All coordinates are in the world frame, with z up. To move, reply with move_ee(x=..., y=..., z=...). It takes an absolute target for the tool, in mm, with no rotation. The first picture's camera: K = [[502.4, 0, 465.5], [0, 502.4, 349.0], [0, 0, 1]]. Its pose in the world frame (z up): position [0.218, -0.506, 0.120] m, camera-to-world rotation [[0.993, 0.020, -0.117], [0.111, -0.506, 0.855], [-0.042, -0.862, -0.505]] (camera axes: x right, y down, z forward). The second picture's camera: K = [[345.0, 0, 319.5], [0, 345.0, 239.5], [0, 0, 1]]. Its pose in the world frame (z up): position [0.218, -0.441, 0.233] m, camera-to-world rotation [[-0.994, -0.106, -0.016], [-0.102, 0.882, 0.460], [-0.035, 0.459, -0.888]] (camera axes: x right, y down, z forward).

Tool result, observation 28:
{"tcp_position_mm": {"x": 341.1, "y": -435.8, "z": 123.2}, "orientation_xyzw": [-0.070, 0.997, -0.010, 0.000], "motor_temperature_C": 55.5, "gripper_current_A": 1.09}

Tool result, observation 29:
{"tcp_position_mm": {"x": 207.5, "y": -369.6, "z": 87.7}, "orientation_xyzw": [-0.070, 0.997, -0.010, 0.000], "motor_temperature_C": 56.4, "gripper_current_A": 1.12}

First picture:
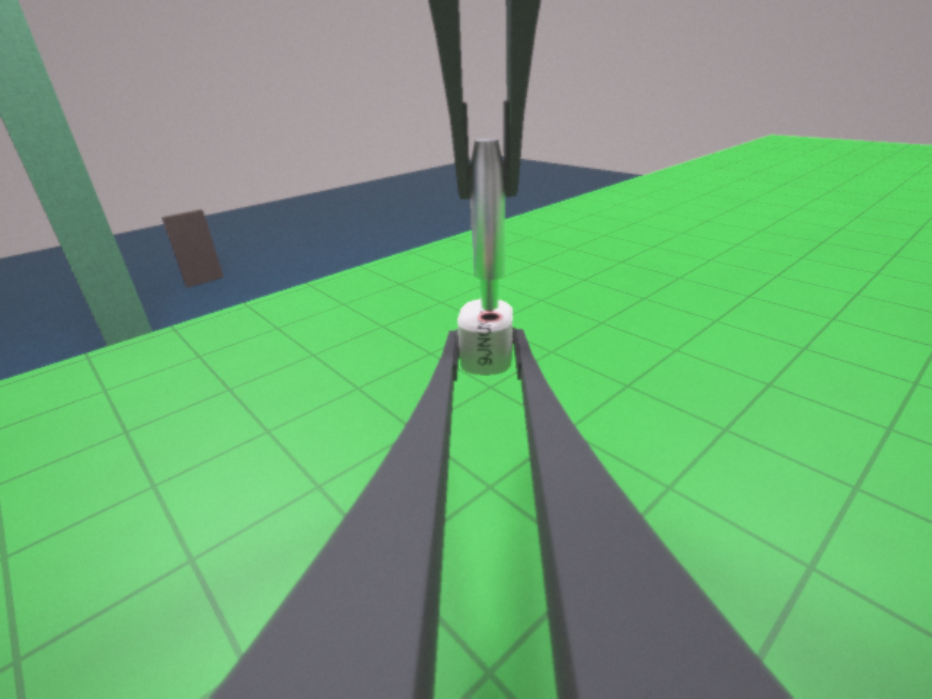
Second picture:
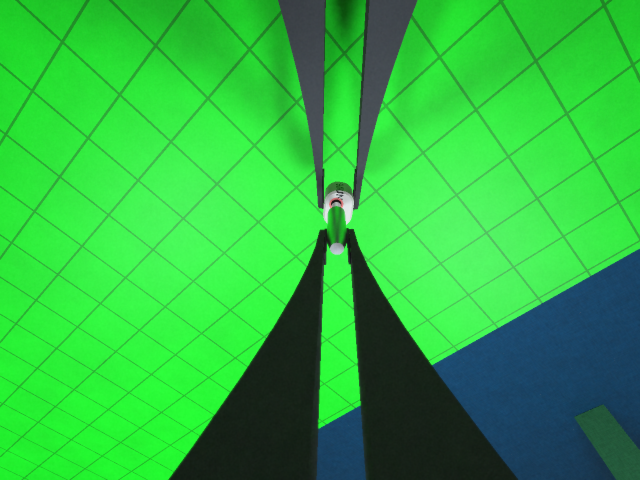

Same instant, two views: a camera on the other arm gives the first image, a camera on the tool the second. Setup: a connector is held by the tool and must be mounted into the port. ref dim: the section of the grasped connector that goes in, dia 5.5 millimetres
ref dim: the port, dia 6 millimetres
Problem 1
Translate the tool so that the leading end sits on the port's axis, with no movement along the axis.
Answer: move_ee(x=207.5, y=-369.6, z=87.7)
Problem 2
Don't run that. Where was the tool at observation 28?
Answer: {"x": 341.1, "y": -435.8, "z": 123.2}
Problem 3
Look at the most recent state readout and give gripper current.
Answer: 1.12 A
